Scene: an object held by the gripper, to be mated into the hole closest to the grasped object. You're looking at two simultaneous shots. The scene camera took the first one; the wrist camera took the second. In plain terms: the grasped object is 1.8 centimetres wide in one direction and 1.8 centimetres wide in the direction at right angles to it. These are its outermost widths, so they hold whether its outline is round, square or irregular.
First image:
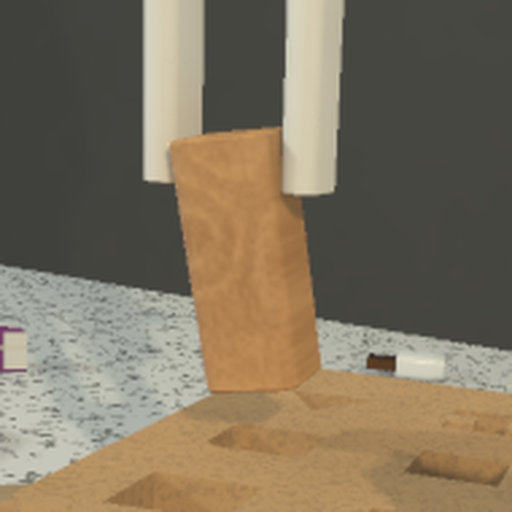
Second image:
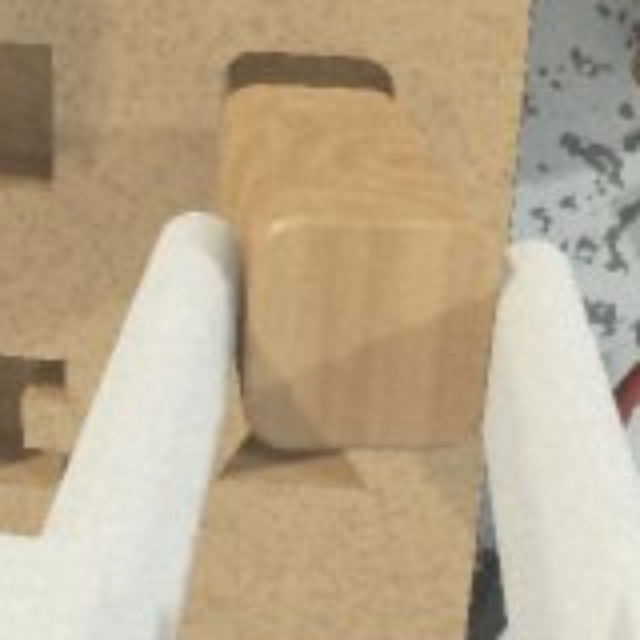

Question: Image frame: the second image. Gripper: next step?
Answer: Swing the object's rear end 9 degrees left and 6 degrees to the far side, pivoting on its tip. Move the object 1 mm left. Then slide it straight in.
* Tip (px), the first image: (265, 379)
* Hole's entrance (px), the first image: (267, 439)
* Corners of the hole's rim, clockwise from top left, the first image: (202, 443), (237, 422), (329, 435), (300, 458)
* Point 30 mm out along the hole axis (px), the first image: (276, 279)
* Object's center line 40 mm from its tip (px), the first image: (234, 156)
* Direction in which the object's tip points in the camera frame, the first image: [0.10, 0.93, 0.34]
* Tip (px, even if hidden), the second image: (307, 173)
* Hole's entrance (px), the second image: (305, 137)
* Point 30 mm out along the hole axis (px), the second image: (282, 246)
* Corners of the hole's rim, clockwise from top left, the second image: (222, 48), (397, 59), (386, 222), (218, 210)
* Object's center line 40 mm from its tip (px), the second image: (365, 320)
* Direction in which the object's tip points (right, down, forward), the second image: [-0.17, -0.21, 0.96]
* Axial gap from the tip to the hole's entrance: 11 mm
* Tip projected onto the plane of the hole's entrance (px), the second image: (314, 137)
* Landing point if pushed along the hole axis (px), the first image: (262, 439)
